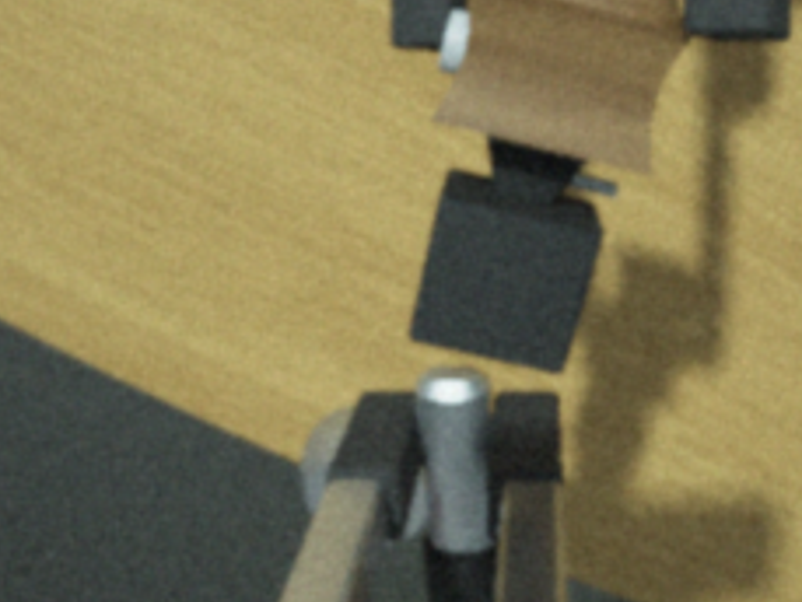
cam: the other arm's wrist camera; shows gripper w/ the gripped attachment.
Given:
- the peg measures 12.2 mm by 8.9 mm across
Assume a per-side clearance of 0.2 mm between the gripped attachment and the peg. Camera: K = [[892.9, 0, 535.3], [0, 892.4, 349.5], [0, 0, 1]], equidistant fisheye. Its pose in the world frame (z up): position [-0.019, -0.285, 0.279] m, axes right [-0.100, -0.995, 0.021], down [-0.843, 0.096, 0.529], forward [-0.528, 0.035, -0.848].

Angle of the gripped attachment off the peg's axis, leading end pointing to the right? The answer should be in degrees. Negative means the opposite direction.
-15
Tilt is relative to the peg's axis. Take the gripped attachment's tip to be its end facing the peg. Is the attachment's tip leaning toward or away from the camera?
It's leaning toward the camera.
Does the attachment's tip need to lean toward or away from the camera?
It needs to lean away from the camera.
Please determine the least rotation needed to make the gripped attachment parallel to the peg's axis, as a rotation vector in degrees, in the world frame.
[-1, -8, 15]
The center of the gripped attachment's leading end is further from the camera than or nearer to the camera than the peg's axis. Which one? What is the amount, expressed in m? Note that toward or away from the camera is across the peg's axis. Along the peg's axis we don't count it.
nearer, 0.0038 m
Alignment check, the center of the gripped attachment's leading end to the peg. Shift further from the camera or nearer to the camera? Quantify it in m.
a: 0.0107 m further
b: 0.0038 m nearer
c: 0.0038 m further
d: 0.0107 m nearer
c
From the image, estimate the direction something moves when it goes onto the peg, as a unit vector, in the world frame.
[-1.00, 0.10, 0.01]
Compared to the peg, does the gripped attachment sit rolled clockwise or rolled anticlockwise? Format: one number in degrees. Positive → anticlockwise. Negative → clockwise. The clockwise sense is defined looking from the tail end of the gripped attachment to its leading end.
0
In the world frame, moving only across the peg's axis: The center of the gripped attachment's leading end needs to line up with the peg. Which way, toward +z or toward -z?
-z
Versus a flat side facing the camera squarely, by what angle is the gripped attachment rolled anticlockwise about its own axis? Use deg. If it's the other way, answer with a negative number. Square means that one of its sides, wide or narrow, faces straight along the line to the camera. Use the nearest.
4
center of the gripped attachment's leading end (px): (487, 333)
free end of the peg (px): (452, 373)
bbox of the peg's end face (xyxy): [426, 365, 478, 381]
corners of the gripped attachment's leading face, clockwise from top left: (420, 294), (558, 326), (564, 377), (405, 341)
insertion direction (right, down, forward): [0.00, 0.85, 0.52]
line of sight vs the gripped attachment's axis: 68 deg
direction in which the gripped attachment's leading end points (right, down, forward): [-0.25, 0.89, 0.38]
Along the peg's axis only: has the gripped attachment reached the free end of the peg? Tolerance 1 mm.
no
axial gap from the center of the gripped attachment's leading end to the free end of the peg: 0.0092 m
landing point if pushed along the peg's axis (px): (489, 384)
